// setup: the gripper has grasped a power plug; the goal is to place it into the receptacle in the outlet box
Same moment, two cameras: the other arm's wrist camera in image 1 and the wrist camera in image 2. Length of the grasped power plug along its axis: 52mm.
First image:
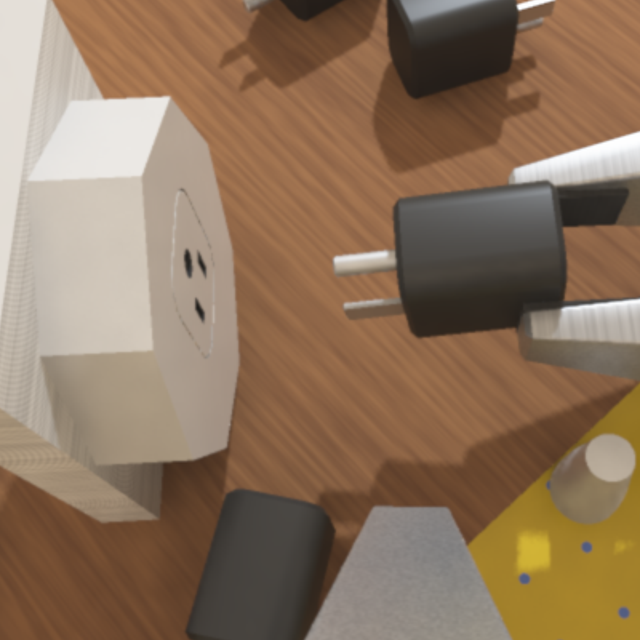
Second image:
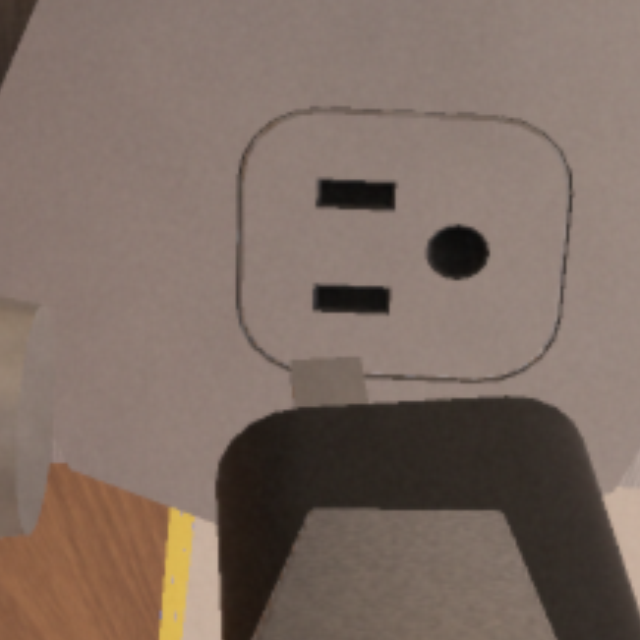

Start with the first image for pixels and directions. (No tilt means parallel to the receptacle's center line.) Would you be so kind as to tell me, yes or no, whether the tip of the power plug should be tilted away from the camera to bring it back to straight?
No

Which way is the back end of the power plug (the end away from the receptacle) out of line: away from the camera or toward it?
Toward it

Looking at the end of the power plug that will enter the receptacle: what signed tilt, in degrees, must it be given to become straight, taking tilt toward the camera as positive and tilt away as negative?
6°

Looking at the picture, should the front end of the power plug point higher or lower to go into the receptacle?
higher

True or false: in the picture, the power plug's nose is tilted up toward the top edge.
False

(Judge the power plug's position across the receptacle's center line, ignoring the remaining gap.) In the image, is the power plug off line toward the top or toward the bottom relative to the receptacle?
Toward the bottom

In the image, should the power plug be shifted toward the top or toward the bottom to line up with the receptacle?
Toward the top

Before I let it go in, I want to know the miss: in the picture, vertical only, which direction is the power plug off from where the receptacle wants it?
Down
